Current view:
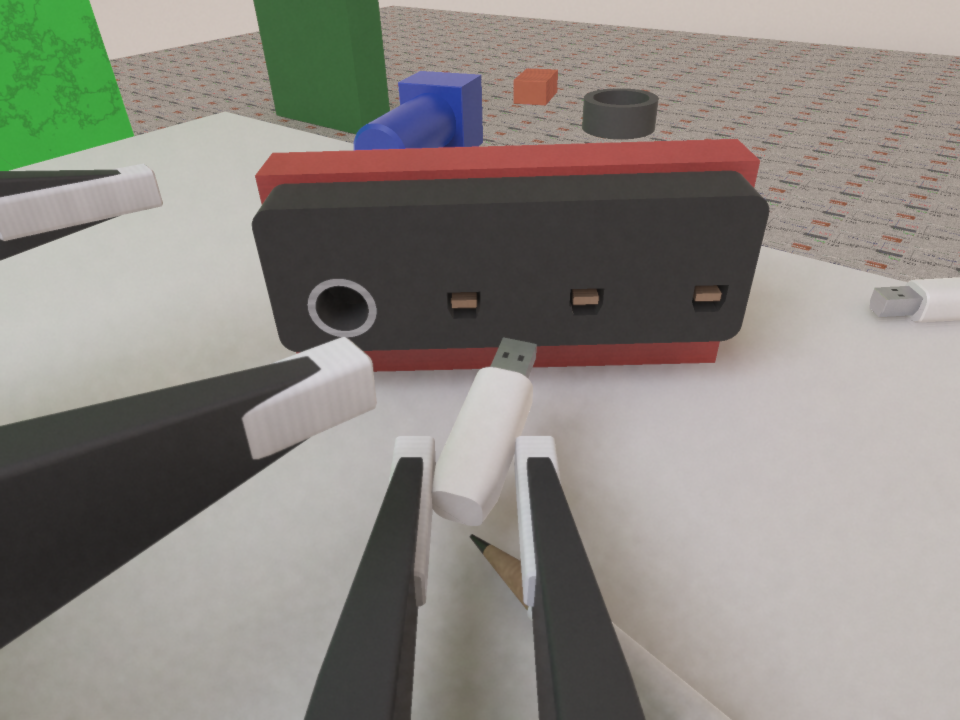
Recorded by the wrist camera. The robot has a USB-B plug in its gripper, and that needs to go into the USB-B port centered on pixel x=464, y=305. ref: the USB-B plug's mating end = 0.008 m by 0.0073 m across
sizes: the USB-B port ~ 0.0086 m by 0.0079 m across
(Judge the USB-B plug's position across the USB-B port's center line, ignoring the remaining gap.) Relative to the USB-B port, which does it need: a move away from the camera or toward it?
toward
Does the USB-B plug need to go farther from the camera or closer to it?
Closer to the camera, by 1 mm.
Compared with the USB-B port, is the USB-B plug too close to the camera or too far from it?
Too far
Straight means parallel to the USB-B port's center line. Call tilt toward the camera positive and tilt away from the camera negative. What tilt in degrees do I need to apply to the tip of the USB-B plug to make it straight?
-9°
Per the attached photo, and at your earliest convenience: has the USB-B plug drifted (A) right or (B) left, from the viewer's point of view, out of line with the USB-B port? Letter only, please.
A
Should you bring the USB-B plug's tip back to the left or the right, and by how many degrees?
The left, 19°
